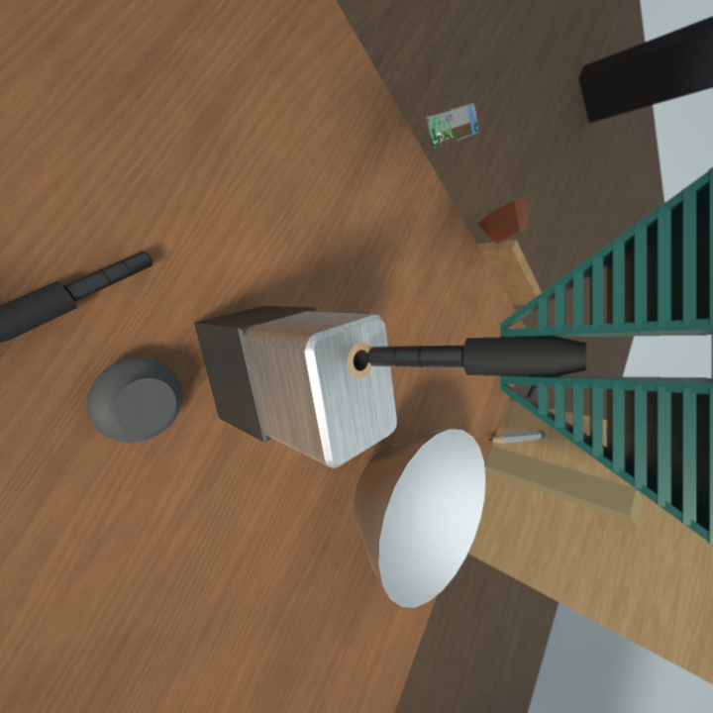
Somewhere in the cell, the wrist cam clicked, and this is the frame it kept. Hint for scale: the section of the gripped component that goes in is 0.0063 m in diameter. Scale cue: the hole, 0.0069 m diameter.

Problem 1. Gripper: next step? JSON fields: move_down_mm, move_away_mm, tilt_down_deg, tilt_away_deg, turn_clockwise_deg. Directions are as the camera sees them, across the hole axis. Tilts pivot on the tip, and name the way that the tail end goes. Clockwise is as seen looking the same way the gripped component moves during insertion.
{"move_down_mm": 1.7, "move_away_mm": -0.5, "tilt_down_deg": 8, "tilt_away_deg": -17, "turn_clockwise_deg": 0}
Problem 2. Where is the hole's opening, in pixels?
(360, 360)
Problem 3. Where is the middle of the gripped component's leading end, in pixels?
(370, 356)
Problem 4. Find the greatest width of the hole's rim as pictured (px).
22 px
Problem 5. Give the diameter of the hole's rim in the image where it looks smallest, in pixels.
15 px
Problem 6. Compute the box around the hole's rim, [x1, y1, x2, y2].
[352, 349, 368, 371]
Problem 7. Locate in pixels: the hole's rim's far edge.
(368, 361)
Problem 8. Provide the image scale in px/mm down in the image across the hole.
3.1
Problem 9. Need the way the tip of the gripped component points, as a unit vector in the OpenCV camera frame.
[-0.88, 0.00, 0.48]
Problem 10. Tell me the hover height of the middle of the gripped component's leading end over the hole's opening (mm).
3.4 mm
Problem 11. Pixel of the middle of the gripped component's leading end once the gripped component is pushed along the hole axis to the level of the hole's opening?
(362, 355)
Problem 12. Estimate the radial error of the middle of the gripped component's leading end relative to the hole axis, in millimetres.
1.8 mm
